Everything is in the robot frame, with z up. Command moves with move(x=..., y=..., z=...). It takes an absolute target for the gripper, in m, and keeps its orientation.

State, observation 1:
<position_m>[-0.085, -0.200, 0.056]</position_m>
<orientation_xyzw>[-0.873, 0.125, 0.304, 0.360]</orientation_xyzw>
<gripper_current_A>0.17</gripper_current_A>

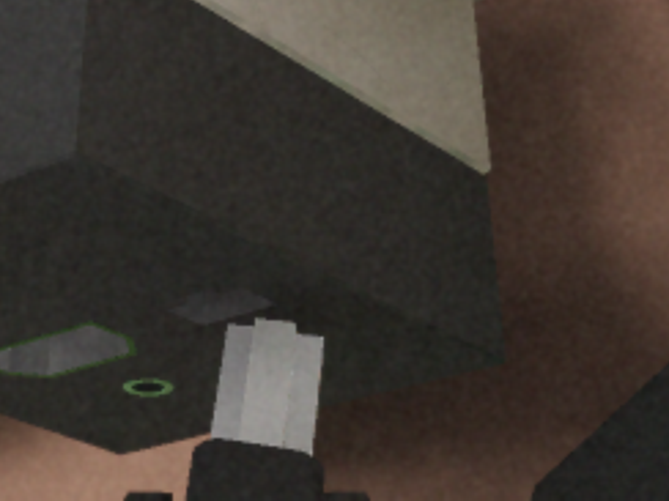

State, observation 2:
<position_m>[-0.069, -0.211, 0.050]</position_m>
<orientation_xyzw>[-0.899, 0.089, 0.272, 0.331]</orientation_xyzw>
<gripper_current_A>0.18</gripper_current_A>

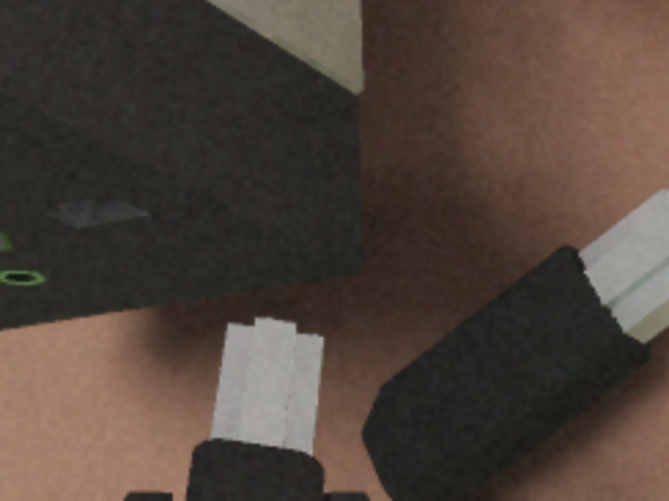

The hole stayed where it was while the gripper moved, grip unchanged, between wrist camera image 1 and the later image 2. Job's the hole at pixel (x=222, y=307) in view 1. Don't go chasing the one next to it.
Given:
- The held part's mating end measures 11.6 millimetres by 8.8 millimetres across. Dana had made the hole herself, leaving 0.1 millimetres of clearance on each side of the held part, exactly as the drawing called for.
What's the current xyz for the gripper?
[-0.069, -0.211, 0.050]

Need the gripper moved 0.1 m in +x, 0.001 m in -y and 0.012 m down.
move(x=0.031, y=-0.212, z=0.038)
